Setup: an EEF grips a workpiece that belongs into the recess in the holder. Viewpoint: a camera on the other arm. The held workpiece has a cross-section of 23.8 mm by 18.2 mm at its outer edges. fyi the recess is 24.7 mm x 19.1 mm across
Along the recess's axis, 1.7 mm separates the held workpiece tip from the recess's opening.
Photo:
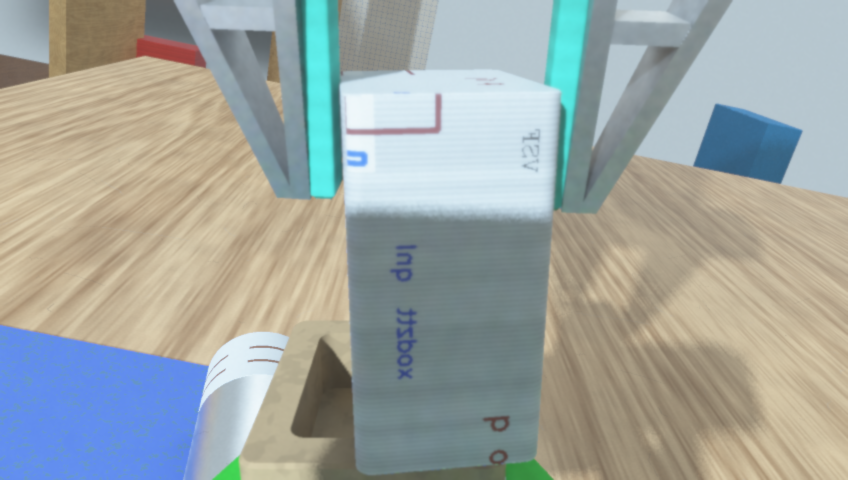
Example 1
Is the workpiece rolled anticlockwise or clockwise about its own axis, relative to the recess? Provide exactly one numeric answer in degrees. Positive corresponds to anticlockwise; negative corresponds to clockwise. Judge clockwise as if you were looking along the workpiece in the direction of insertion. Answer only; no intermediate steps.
7.4

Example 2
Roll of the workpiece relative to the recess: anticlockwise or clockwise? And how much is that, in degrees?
Anticlockwise, 7.4°

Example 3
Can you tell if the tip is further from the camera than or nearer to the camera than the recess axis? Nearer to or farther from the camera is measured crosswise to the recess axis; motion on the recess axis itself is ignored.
Nearer

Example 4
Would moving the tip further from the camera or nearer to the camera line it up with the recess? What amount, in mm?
Further, 8.0 mm

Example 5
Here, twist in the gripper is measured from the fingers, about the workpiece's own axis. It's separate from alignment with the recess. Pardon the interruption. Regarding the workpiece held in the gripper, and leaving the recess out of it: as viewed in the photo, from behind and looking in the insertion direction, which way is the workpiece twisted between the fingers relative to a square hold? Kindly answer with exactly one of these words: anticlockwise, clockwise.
anticlockwise

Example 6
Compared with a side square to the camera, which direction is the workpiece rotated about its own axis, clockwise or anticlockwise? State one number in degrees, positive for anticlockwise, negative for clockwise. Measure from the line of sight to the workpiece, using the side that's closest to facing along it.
8.3

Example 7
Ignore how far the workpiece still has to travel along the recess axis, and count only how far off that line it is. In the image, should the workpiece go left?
Yes

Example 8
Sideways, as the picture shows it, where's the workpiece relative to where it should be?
Too far right

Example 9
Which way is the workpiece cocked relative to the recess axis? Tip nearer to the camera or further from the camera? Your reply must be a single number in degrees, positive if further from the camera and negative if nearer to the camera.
0.0

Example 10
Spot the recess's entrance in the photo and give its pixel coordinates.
(381,378)

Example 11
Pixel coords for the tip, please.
(433,401)

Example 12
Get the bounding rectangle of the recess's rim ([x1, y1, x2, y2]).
[287, 333, 461, 438]

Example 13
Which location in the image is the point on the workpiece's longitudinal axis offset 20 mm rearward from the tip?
(433,236)

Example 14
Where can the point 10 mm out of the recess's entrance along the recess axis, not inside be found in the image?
(379,306)

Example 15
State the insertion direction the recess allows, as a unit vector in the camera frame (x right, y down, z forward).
[0.00, 0.95, 0.33]

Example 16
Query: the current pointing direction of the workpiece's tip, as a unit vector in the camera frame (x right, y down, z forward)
[0.00, 0.95, 0.33]

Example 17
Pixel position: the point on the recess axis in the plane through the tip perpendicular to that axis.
(381,366)

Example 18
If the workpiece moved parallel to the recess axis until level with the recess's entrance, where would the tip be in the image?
(432,413)
